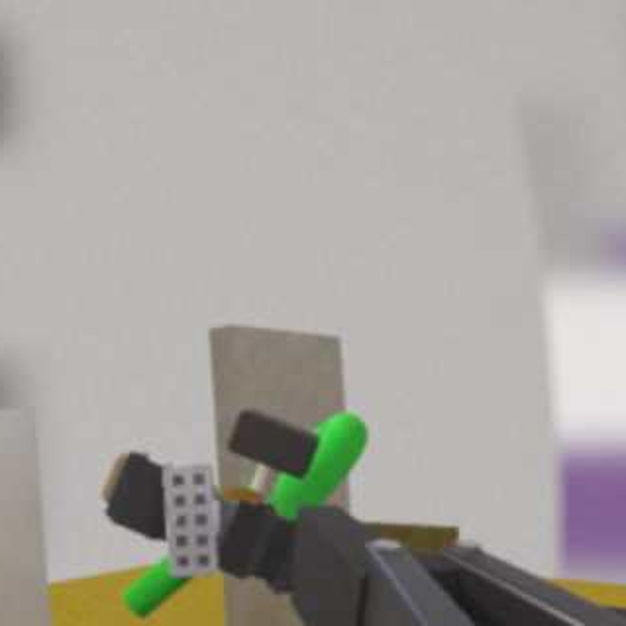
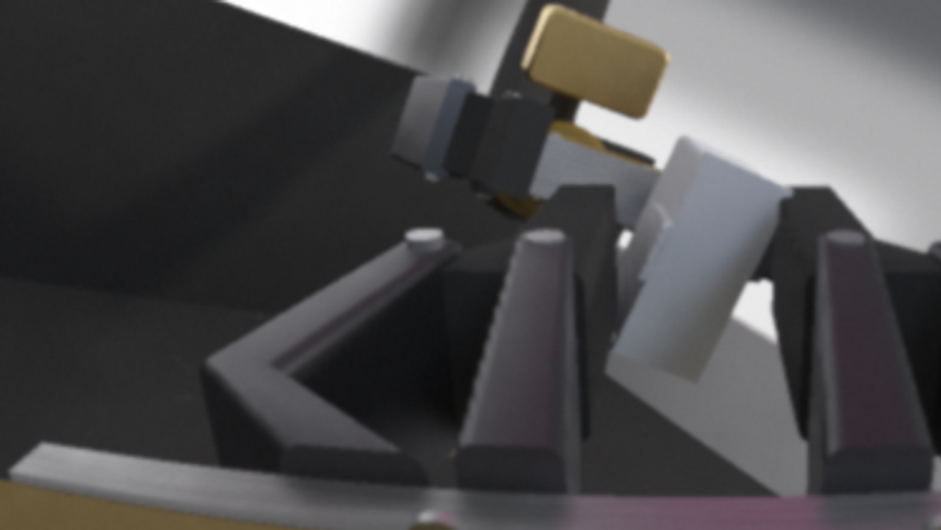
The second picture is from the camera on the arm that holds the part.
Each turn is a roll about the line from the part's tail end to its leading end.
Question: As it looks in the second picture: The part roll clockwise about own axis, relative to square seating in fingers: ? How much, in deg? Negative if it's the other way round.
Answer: 26

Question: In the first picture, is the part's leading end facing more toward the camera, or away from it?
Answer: toward

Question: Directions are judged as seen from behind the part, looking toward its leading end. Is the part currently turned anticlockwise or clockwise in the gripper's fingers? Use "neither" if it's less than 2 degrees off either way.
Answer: clockwise
